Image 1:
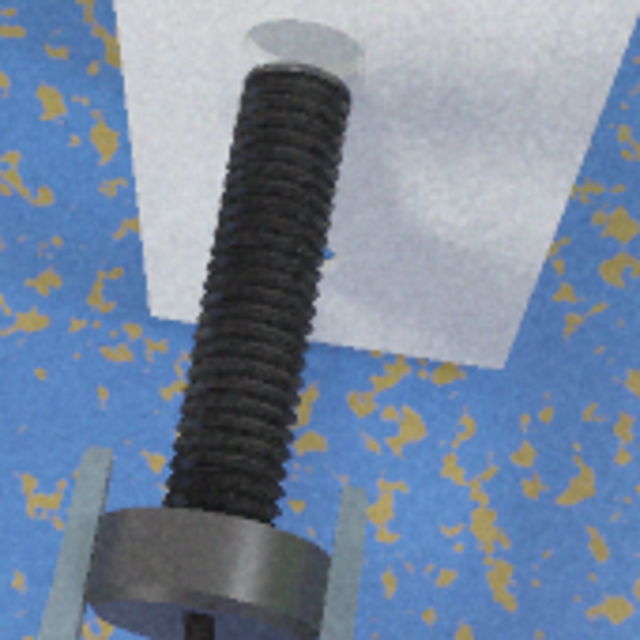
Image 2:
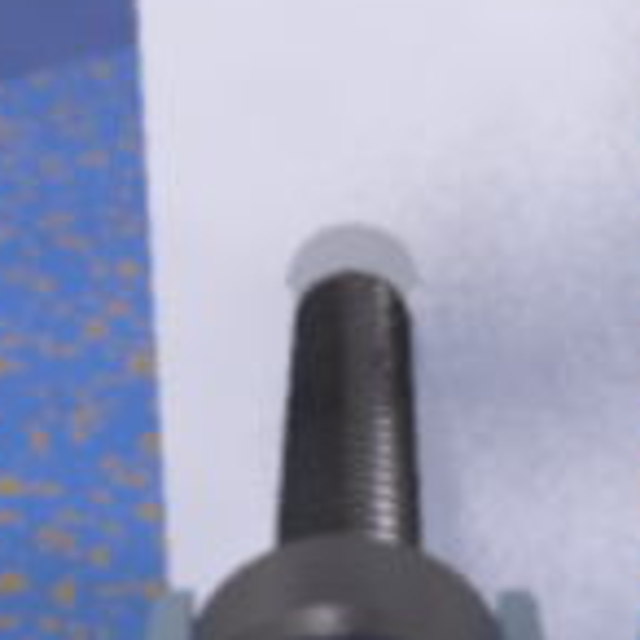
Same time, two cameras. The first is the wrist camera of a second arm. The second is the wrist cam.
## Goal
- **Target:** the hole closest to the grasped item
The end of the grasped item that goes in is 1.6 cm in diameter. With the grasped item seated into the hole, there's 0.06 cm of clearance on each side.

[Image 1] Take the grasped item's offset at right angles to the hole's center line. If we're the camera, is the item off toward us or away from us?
away from us
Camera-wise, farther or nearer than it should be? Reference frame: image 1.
Farther
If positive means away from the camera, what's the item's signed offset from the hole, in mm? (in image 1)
+3.7 mm
